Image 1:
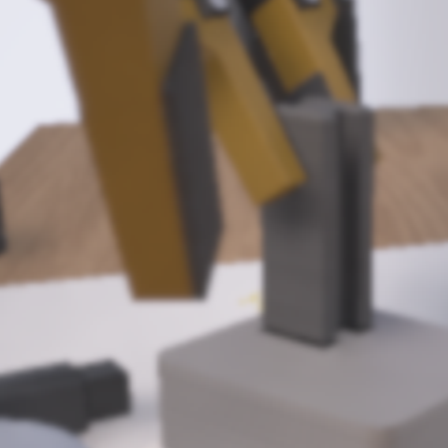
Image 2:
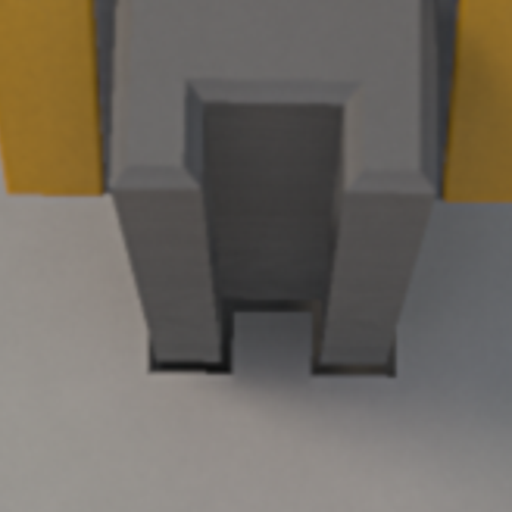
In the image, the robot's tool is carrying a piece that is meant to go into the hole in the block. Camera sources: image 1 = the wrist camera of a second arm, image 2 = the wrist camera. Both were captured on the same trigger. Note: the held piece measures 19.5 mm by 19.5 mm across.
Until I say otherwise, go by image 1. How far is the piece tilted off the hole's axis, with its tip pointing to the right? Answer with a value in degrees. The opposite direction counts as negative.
0

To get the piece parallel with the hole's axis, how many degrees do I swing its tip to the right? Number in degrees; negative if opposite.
0

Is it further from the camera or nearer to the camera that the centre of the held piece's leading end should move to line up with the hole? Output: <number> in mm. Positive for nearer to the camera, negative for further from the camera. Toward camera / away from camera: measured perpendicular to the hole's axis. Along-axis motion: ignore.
-0.1

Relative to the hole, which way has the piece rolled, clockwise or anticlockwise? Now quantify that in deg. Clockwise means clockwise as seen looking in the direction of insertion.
0°

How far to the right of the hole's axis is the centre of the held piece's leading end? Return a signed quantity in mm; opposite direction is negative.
0.0
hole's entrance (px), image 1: (317, 329)
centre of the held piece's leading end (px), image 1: (317, 328)
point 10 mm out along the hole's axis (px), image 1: (317, 290)
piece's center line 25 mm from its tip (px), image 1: (317, 231)
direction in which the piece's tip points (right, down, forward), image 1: [-0.03, 0.94, 0.34]
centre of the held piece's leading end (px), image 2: (272, 254)
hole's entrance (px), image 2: (273, 254)
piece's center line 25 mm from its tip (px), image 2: (273, 173)
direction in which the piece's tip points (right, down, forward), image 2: [0.01, 0.24, 0.97]
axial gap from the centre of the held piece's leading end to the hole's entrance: 0.2 mm
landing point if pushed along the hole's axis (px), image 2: (272, 254)
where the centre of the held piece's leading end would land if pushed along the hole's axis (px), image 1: (317, 329)
